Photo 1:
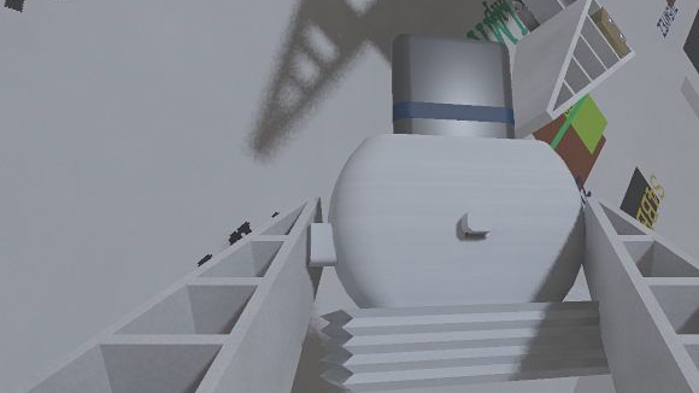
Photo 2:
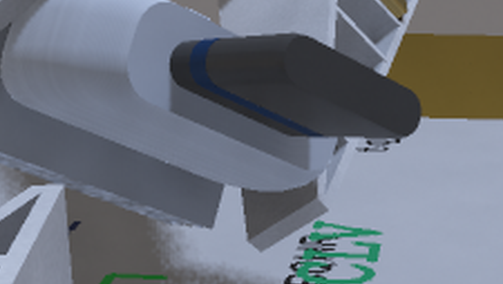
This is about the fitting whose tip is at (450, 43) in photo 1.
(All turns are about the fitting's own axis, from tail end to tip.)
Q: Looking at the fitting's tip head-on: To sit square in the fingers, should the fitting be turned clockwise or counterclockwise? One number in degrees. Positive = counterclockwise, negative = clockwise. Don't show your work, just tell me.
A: -18
